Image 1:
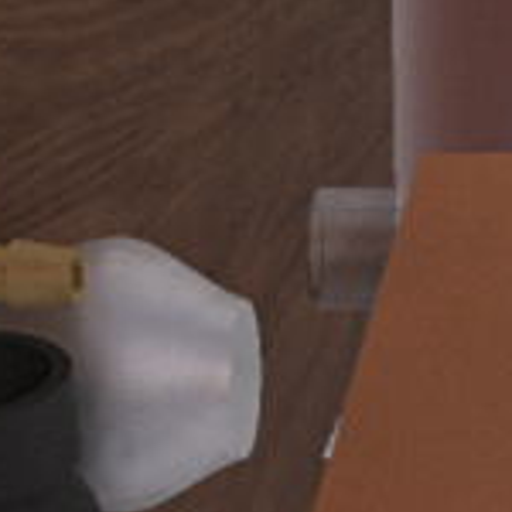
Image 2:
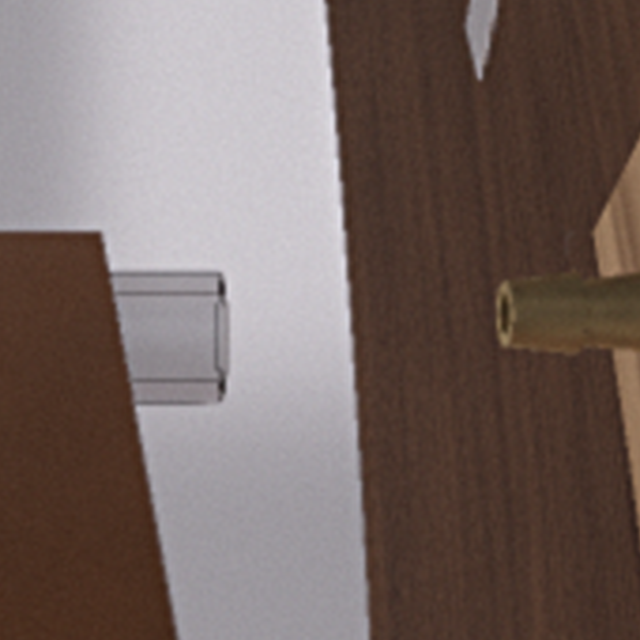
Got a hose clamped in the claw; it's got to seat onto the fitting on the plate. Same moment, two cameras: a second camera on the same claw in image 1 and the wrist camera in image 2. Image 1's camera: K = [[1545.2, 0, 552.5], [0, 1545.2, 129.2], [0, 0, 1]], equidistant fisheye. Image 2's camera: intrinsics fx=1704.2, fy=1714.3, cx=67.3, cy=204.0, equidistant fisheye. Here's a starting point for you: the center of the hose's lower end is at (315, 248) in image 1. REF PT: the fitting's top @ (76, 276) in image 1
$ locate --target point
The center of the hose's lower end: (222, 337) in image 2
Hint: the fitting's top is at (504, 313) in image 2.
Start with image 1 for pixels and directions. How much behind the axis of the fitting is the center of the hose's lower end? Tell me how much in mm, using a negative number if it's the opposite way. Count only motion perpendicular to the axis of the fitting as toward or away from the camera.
-1
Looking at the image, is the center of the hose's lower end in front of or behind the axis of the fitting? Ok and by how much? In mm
in front, 1 mm
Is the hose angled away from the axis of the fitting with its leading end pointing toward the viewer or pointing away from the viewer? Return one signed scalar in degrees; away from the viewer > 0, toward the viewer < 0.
0.0
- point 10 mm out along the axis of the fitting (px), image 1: (175, 277)
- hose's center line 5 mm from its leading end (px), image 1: (368, 249)
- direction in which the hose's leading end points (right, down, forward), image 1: [-1.00, 0.00, 0.00]
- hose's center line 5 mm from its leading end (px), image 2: (163, 337)
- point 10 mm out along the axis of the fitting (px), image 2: (390, 314)
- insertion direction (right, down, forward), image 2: [1.00, 0.00, 0.00]
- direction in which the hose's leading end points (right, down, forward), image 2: [1.00, 0.00, 0.00]
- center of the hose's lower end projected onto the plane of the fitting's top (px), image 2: (497, 334)
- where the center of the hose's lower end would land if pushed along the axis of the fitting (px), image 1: (72, 245)
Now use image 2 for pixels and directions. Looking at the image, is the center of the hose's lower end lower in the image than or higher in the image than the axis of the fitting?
lower
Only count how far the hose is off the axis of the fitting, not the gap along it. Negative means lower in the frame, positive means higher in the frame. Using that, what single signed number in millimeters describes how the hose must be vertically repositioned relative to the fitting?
+2 mm
